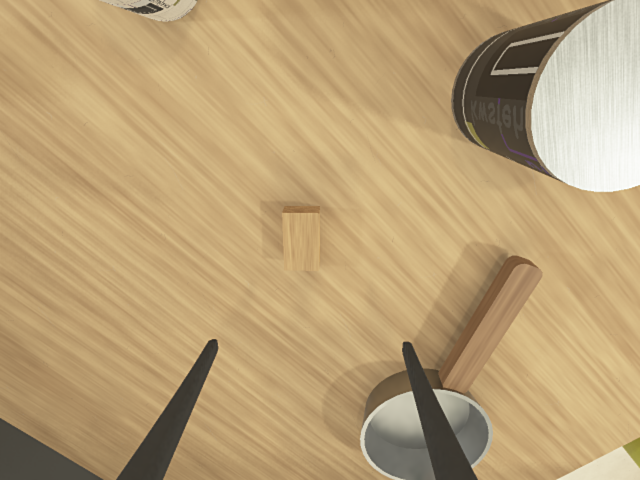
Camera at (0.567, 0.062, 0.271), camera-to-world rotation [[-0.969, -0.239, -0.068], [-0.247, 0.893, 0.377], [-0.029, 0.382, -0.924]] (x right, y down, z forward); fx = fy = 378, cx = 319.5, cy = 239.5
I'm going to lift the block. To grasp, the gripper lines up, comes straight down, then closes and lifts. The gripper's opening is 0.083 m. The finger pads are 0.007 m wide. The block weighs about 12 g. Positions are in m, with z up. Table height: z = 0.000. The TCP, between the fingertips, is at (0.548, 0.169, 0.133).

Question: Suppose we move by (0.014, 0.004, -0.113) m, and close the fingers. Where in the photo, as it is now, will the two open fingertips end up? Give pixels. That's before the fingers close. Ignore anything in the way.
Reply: (240, 246) and (354, 246)

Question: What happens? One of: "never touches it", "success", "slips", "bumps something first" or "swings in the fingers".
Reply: never touches it

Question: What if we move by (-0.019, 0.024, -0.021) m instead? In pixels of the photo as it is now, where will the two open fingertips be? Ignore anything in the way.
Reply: (257, 362) and (415, 364)

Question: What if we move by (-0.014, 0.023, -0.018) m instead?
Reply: (247, 363) and (407, 365)

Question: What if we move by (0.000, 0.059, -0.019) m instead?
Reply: (212, 405) and (361, 408)

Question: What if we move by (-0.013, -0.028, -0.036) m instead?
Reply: (269, 262) and (432, 263)
